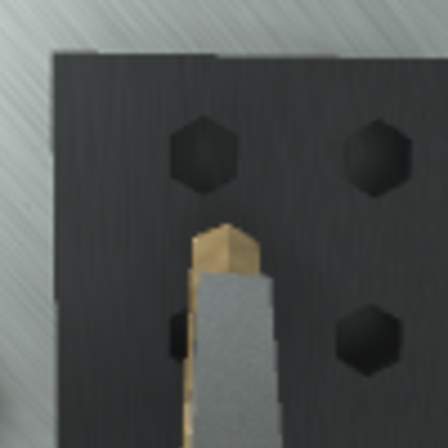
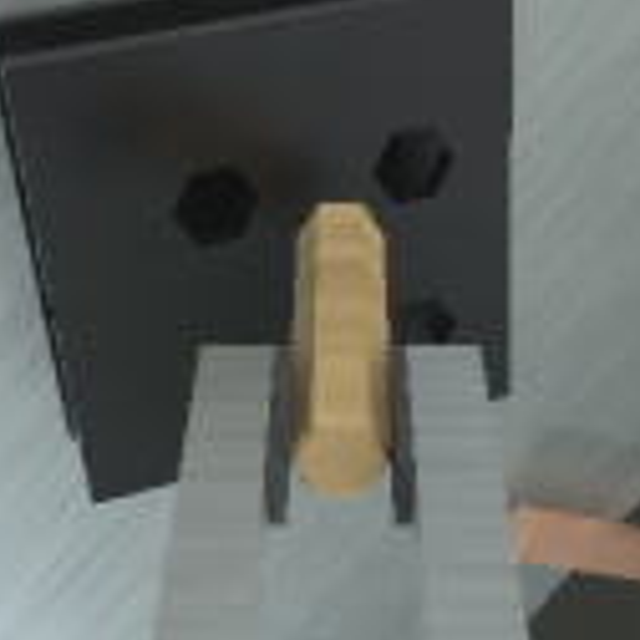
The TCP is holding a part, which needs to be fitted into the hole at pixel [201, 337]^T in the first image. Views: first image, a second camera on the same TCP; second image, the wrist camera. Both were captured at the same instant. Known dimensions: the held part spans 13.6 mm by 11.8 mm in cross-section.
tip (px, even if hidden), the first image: (224, 255)
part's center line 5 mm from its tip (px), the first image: (224, 267)
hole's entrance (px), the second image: (216, 207)
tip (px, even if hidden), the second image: (340, 233)
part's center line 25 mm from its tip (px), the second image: (340, 309)
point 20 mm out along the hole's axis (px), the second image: (251, 257)
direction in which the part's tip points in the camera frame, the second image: [0.00, -0.55, 0.84]
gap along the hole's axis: 10.8 mm
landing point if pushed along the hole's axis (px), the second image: (318, 208)
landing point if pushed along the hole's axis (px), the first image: (224, 249)

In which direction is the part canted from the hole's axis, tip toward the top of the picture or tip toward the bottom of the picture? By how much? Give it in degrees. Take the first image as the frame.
Hard to tell from this view: probably between 45° up and 14° up. A closer look or another angle would help.

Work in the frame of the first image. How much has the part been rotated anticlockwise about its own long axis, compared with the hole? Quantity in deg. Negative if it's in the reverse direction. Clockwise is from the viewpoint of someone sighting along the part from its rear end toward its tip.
-4

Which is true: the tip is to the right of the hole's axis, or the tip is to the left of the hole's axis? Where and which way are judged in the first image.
right

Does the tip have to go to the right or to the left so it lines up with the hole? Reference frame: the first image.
left

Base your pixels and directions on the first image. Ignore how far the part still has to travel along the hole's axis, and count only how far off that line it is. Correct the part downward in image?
Yes

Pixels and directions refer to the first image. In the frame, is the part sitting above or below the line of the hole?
Above

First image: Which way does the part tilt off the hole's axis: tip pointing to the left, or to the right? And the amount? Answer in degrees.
Can't tell exactly from this view: somewhere between 11° left and 20° right. I'd look again from closer, or from another side.

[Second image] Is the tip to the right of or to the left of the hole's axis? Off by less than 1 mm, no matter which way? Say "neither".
right

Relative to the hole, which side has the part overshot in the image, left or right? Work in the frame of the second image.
Right
